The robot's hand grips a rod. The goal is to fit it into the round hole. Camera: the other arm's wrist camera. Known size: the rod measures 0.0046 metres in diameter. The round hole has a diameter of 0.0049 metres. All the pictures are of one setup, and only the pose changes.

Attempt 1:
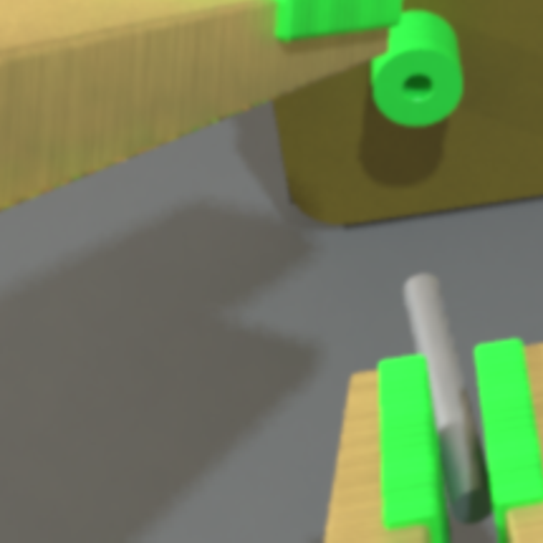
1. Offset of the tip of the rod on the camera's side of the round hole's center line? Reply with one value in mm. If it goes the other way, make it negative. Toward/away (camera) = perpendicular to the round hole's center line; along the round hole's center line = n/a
3.5
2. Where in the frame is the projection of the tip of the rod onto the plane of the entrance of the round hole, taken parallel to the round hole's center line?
(405, 69)

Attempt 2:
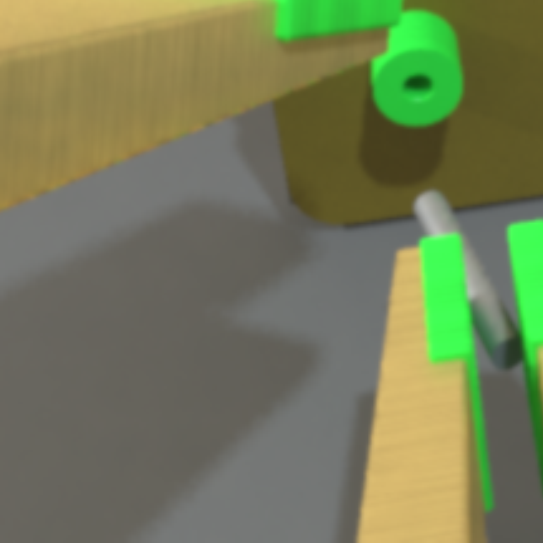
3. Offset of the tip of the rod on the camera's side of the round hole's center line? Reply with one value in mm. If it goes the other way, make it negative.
-3.3
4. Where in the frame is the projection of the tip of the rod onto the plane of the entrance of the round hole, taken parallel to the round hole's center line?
(420, 104)

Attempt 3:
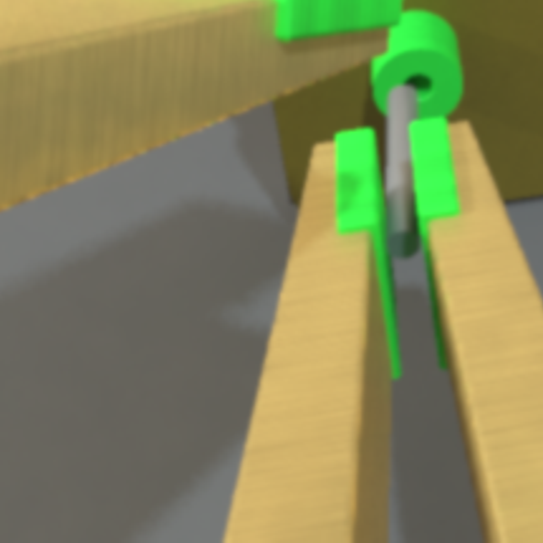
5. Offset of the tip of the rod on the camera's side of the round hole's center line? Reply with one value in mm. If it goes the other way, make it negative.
3.2
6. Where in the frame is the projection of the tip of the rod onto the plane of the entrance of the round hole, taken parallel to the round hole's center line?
(401, 71)
